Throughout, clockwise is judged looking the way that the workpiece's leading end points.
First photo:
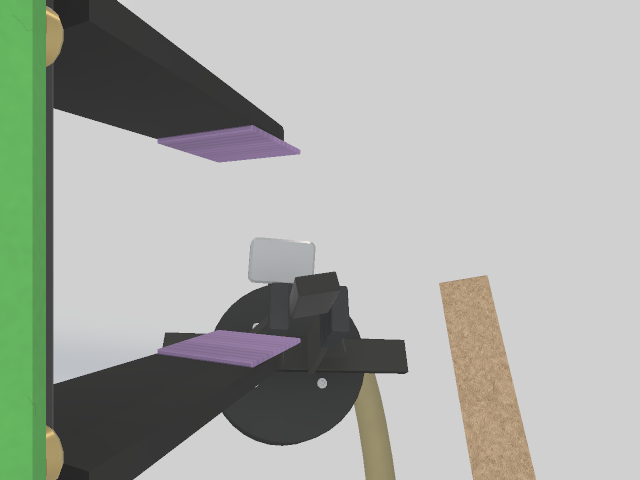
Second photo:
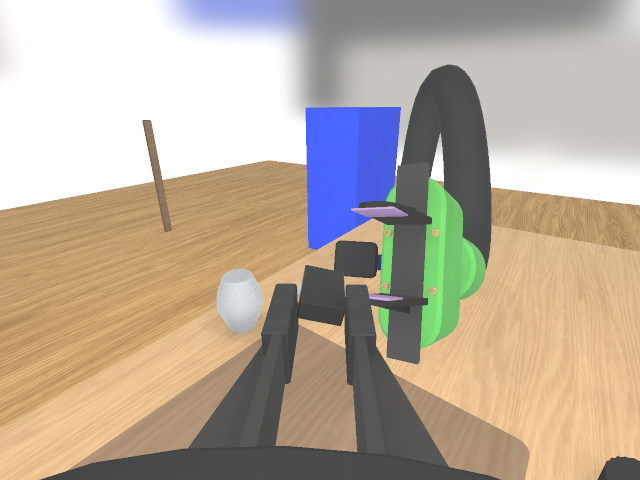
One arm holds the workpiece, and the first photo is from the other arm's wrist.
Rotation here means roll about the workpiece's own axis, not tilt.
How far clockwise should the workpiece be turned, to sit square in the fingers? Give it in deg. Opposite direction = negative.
-12
